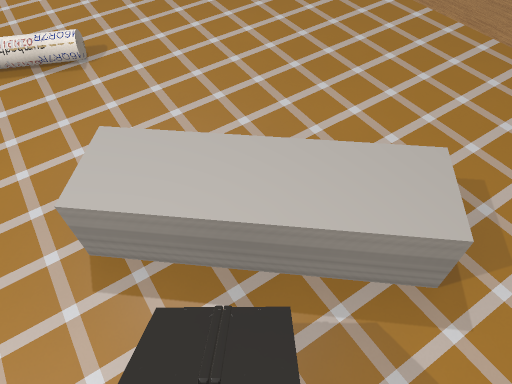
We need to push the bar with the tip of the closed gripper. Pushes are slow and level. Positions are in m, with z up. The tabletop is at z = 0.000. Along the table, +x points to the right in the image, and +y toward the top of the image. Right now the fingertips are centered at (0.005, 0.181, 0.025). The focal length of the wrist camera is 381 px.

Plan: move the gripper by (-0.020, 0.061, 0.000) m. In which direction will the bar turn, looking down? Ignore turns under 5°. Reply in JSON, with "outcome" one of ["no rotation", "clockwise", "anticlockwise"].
{"outcome": "clockwise"}
